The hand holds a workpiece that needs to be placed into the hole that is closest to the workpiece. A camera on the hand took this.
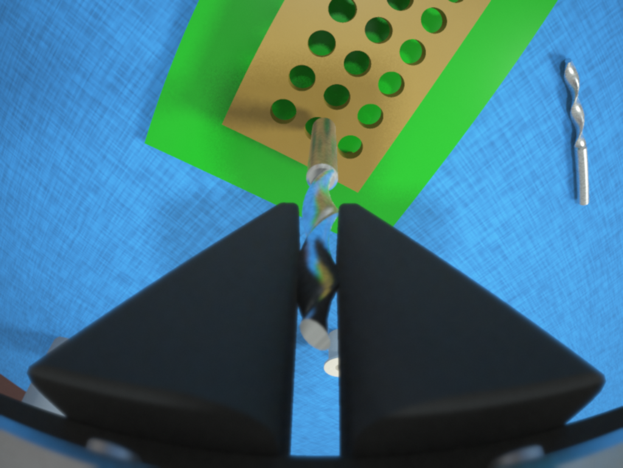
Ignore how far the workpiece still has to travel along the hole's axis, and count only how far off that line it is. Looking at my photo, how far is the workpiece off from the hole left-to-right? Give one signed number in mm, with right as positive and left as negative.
+2.6 mm
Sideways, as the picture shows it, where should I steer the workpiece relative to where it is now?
Further left
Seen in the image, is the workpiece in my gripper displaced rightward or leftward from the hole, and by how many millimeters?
Rightward, 2.6 mm
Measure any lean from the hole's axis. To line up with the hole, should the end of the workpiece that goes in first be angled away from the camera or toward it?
away
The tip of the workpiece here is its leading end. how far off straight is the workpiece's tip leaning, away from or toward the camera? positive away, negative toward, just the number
-1.8°
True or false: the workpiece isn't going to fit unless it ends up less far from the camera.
False
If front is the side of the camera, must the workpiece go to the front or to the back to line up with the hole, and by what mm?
To the back, 2.8 mm.
